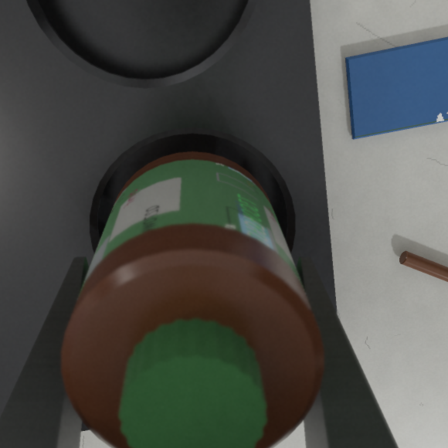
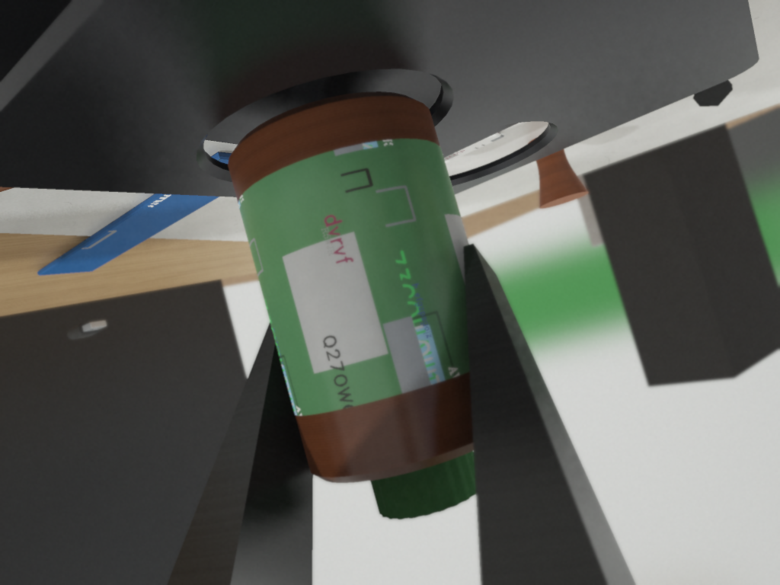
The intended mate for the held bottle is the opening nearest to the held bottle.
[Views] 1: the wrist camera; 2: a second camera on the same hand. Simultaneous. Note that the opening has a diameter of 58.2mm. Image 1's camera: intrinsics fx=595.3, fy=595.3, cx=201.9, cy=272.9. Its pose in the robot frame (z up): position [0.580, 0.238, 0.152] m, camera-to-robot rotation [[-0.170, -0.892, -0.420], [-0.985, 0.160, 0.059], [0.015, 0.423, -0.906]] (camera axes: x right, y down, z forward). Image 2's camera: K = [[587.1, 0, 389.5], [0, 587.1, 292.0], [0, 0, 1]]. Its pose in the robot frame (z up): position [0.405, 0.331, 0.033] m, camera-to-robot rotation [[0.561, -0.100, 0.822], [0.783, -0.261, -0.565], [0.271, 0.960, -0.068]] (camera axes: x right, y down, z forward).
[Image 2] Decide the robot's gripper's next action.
It's lined up and straight, so guide it straight in.
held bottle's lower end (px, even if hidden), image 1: (192, 231)
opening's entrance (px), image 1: (192, 231)
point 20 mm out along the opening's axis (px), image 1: (192, 258)
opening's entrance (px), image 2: (328, 136)
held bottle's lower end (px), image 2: (329, 137)
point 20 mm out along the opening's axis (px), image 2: (350, 215)
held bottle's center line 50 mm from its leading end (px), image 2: (385, 338)
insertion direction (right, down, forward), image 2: [-0.27, -0.96, 0.07]
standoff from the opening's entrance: 0.3 mm
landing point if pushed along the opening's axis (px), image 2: (328, 136)
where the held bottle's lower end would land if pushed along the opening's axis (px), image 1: (192, 231)

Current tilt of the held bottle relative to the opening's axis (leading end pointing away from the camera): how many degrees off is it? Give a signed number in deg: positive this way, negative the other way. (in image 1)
0

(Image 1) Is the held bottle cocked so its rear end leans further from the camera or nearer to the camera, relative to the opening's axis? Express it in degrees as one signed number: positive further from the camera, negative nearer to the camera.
0
